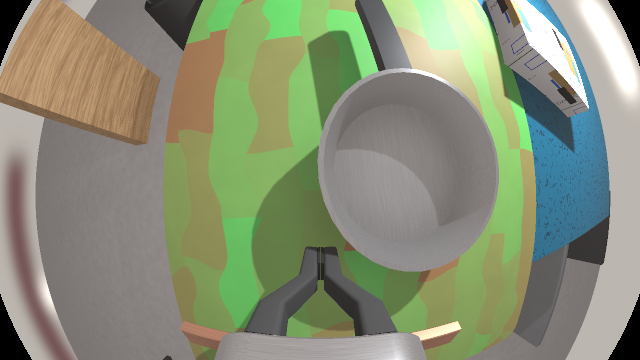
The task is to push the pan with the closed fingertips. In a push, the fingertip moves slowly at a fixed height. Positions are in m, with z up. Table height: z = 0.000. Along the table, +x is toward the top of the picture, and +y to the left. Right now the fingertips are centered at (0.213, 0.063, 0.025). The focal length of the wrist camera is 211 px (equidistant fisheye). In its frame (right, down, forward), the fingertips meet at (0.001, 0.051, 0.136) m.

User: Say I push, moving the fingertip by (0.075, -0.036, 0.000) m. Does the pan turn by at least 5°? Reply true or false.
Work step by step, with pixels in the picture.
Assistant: The push goes from (320, 255) to (373, 144).
In the picture, it goes mostly up.
The center of mass is at (408, 159). Projected to the push's height, it's at (414, 157).
The push's line passes left of the center of mass.
Pushing up, left of the center of mass, turns it clockwise.
Answer: true

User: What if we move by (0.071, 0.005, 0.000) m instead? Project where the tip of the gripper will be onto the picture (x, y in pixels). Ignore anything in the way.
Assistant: (312, 149)
